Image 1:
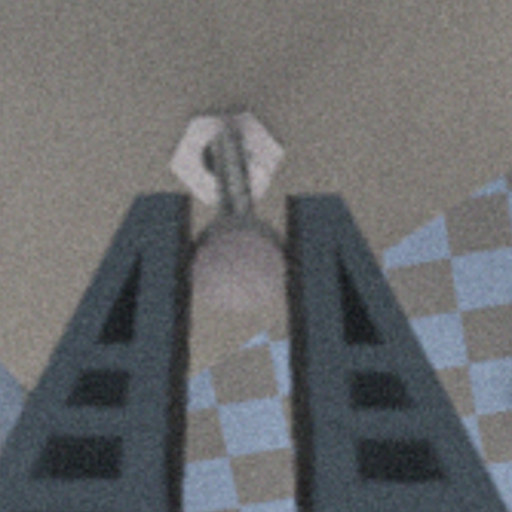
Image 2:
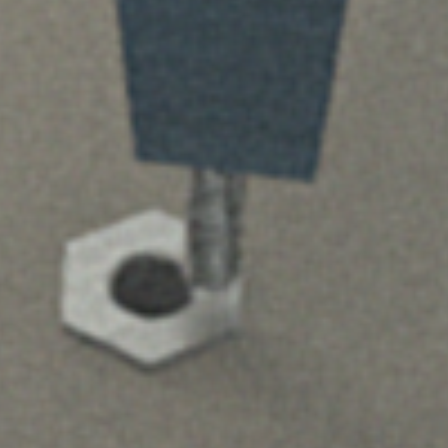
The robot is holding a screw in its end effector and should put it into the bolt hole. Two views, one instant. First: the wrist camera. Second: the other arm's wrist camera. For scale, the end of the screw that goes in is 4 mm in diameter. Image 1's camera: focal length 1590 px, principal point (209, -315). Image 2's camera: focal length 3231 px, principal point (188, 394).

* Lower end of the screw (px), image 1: (230, 141)
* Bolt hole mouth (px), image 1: (226, 158)
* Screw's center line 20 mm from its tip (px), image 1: (237, 251)
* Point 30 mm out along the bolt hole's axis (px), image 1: (237, 333)
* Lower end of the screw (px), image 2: (211, 270)
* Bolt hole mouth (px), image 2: (152, 284)
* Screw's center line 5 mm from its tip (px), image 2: (214, 218)
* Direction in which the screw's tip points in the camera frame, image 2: [-0.03, 0.63, 0.78]
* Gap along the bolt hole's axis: 2.5 mm
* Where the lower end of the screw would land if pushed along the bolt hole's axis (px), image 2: (210, 295)
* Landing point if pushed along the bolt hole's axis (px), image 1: (229, 128)
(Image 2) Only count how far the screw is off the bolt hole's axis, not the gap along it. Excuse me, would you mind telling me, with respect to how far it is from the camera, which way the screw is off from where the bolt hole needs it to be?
Too near the camera
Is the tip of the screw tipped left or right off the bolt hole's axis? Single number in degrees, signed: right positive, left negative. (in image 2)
0.0
